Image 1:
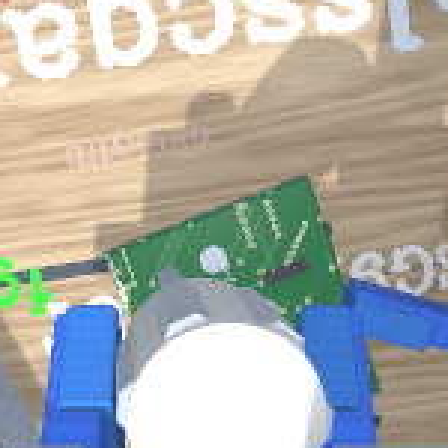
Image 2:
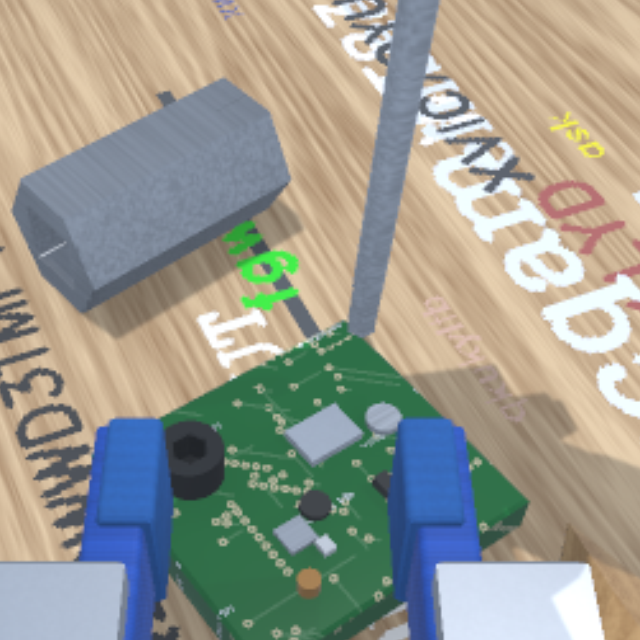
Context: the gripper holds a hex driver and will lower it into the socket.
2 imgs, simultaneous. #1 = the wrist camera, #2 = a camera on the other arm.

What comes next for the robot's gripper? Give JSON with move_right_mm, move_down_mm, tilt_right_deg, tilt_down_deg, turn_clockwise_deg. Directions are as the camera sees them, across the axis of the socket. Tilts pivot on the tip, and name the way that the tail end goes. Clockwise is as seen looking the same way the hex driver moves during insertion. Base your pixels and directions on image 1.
{"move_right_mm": 12.6, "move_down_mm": 32.4, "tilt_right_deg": -3, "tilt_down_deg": 1, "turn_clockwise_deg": -5}
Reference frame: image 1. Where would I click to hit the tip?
x=169, y=276
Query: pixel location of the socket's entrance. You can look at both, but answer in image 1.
x=224, y=410
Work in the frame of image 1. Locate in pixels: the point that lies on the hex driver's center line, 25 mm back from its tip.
x=176, y=293
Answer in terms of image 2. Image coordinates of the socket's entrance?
x=189, y=447
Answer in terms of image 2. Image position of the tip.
x=360, y=327
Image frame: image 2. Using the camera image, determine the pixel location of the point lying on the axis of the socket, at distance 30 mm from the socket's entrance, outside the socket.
x=179, y=318
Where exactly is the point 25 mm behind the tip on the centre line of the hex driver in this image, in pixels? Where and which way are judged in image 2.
x=380, y=217
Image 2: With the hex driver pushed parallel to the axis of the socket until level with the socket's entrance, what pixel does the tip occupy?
x=357, y=353
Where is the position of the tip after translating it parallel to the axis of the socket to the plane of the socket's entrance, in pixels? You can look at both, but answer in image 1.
x=168, y=272
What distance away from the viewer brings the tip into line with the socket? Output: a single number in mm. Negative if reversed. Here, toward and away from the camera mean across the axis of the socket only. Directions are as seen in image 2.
-21.4
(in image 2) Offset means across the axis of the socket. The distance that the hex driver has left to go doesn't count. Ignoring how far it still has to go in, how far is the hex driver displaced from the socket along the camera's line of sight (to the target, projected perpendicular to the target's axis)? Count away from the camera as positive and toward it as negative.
+21.4 mm
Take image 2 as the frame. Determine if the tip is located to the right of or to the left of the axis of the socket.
Right
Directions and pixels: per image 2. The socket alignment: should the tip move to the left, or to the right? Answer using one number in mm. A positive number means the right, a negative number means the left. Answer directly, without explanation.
-27.3
